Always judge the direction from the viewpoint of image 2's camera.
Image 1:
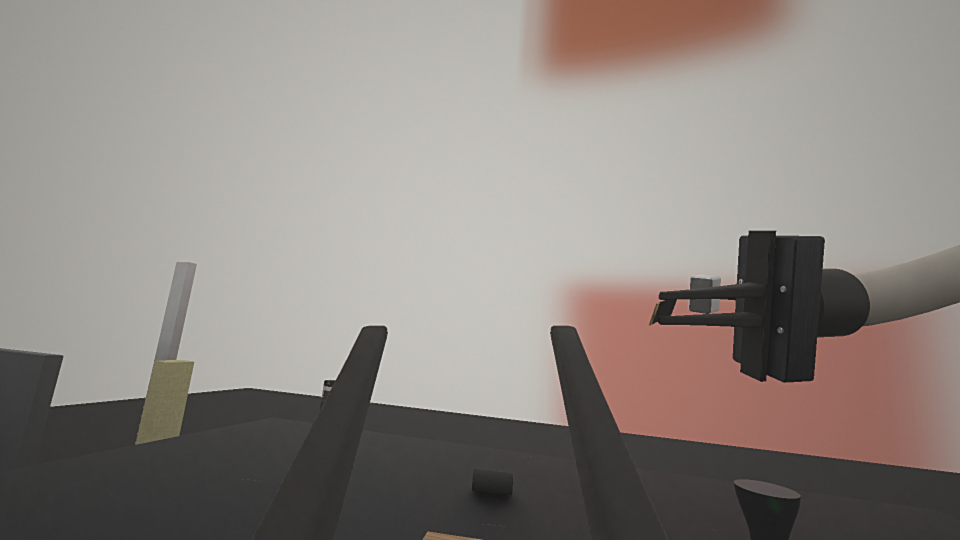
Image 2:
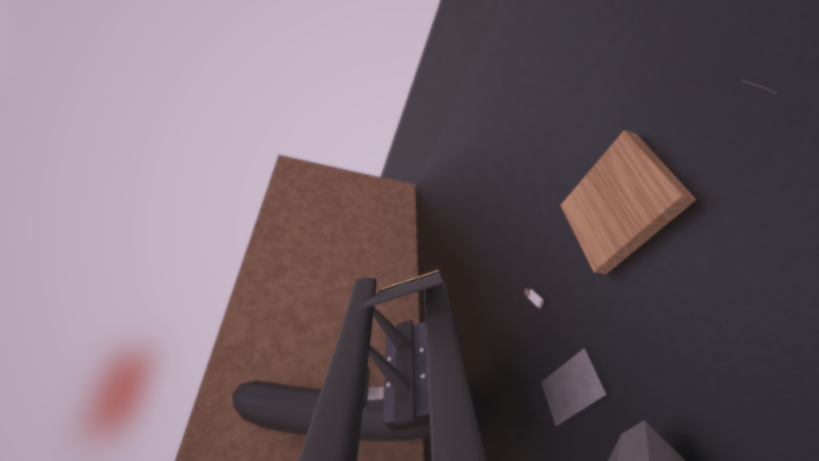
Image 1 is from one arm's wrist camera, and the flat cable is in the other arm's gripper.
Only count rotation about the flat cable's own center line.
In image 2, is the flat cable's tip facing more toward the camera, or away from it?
away
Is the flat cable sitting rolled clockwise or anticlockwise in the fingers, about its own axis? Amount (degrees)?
anticlockwise, 18.1°
